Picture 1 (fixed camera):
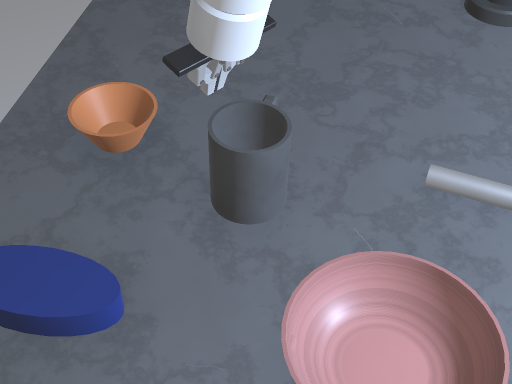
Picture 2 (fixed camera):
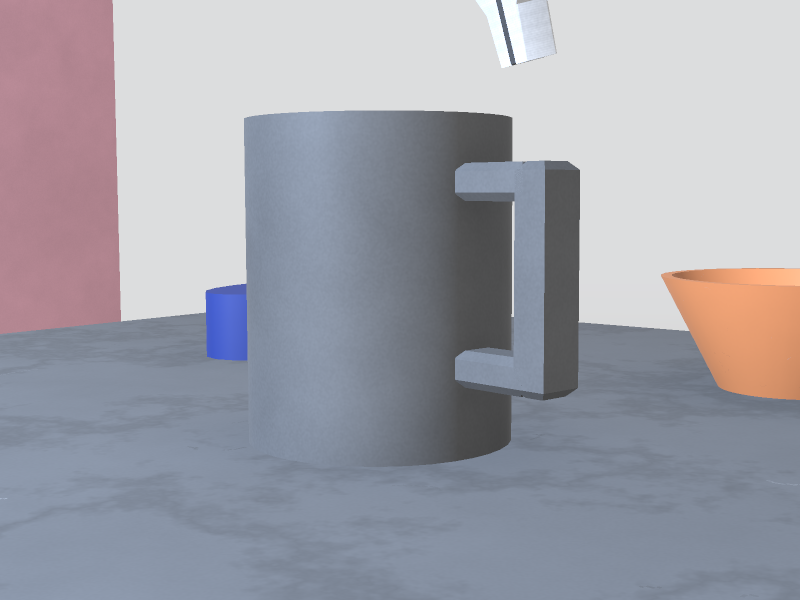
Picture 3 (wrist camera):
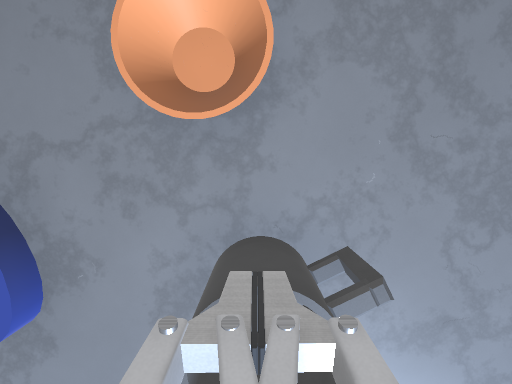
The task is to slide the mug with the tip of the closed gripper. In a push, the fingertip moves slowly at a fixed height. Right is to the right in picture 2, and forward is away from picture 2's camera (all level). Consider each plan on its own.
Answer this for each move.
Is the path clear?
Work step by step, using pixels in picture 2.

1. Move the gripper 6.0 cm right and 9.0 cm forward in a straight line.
Path of the gripper's tip: [528, 61] to [675, 88]
Height above the table: 10.0 cm to 10.0 cm
Nothing is in the way.
Answer: Yes.

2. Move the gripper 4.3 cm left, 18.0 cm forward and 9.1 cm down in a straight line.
Path of the gripper's tip: [528, 61] to [383, 321]
Height above the table: 10.0 cm to 0.9 cm
After 17.2 cm, a finger hits the oval plastic block at [380, 288].
Answer: No.

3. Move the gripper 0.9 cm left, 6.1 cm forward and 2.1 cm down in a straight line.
Path of the gripper's tip: [528, 61] to [480, 146]
Height above the table: 10.0 cm to 7.9 cm
Nothing is in the way.
Answer: Yes.
